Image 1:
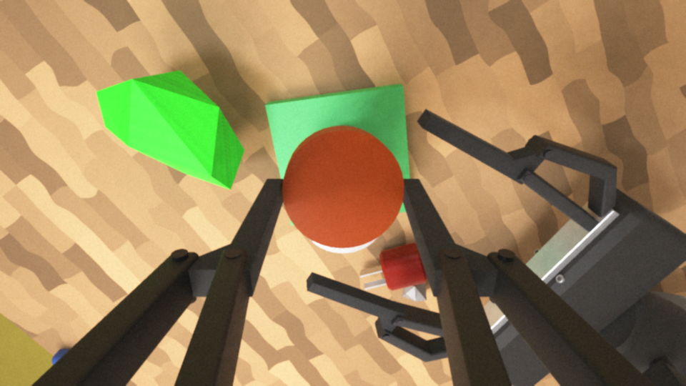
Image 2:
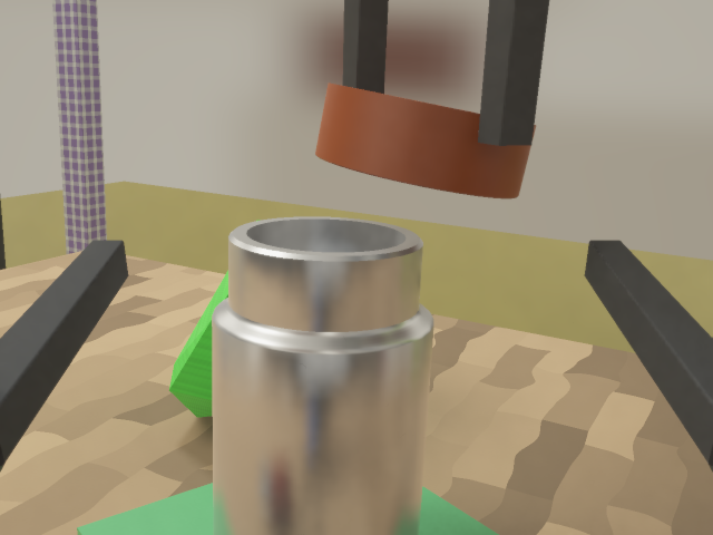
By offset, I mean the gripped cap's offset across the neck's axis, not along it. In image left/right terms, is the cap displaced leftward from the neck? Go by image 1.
Yes
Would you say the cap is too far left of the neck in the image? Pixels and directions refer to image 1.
Yes
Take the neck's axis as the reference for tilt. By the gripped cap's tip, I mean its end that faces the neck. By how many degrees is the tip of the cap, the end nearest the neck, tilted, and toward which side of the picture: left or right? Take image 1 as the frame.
3.7° to the left
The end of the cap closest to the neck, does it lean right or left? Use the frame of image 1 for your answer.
It leans left.
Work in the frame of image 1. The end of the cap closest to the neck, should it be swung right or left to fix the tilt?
It should be swung right.
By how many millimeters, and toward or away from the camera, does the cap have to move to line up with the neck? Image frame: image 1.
25.3 mm away from the camera.
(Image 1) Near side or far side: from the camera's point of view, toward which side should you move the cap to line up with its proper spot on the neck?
Far side
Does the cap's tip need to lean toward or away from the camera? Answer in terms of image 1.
It needs to lean toward the camera.
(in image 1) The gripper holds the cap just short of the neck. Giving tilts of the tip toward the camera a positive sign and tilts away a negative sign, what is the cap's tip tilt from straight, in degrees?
-8.0°
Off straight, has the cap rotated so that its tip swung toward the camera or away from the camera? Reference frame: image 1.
Away from the camera
